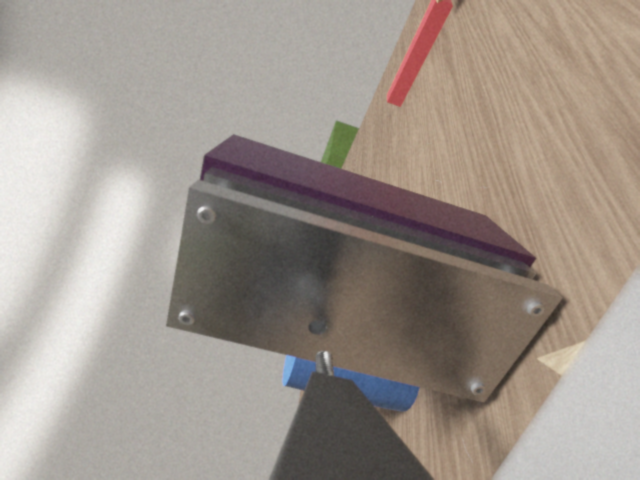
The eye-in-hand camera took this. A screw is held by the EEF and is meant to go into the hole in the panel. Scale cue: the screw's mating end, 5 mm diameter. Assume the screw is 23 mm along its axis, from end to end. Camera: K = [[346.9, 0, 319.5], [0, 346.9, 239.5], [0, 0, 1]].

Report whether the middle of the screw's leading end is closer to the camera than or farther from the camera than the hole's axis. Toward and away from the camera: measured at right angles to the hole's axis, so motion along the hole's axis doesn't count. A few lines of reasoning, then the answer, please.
Tip at (324, 357), hole at (317, 327)
Gap along the axis ≈ 5.9 mm
Pushed straight in, it lands at (323, 342)
Its miss has a component of 15.3 px farther from the camera
Scale that way ≈ 2.63 px/mm
Offset = 15.3 / 2.63 = 5.8 mm
So: Farther

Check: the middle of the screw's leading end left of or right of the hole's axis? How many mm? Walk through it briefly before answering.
Tip at (324, 357), hole at (317, 327)
Gap along the axis ≈ 5.9 mm
Pushed straight in, it lands at (323, 342)
Its miss has a component of 6.5 px right
Scale that way ≈ 3.36 px/mm
Offset = 6.5 / 3.36 = 1.9 mm
So: Right, 1.9 mm

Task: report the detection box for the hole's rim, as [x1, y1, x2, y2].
[308, 320, 326, 334]

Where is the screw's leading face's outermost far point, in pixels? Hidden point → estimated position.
(324, 364)

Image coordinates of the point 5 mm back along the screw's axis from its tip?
(324, 369)

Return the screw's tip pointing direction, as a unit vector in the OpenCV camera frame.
[-0.02, -0.36, 0.93]

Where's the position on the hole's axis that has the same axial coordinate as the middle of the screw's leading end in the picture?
(317, 341)
